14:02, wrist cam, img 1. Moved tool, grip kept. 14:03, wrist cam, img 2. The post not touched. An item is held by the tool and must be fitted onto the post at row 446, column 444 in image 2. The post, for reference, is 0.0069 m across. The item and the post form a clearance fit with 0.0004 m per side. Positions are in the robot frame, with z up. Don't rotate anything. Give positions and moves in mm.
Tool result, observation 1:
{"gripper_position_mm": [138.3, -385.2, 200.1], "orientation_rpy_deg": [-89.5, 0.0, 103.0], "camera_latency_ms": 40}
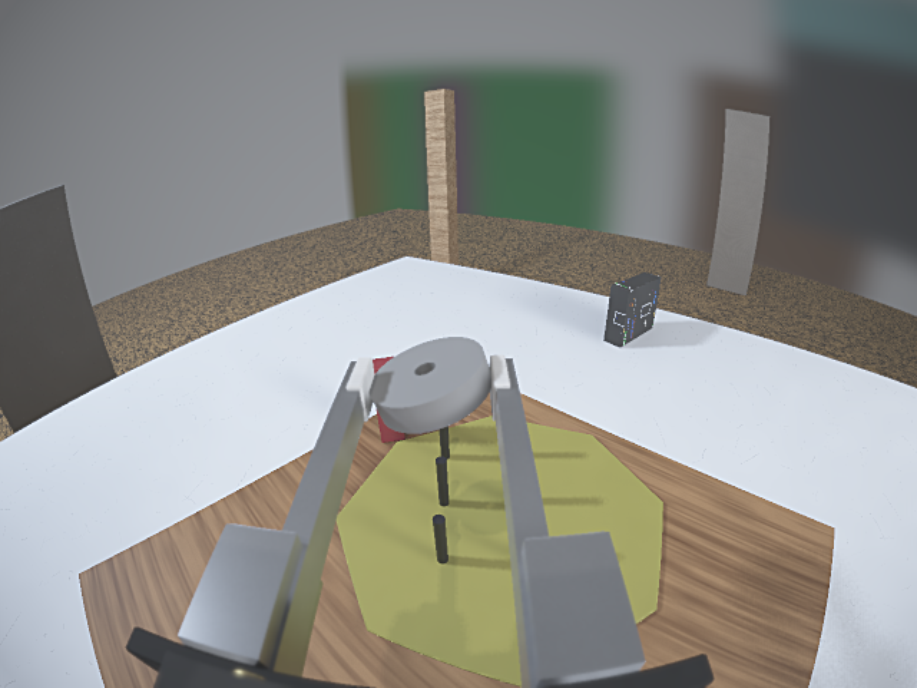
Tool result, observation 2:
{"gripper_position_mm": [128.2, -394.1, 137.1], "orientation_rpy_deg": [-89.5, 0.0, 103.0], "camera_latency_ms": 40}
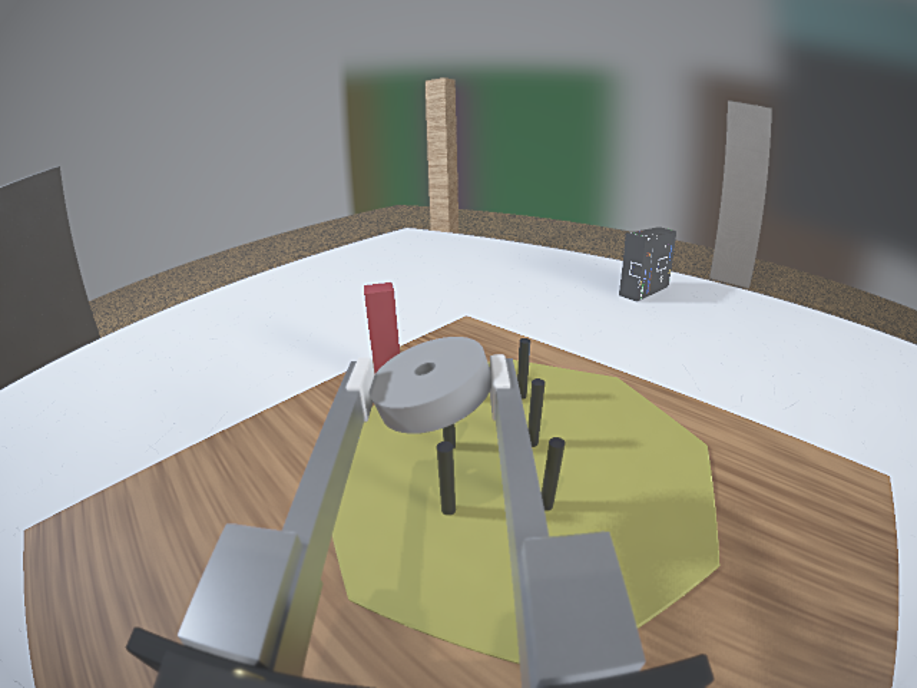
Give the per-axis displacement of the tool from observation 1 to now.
[-10.1, -8.9, -63.0]
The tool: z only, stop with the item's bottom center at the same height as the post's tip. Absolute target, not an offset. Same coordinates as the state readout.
[128.2, -394.1, 106.1]
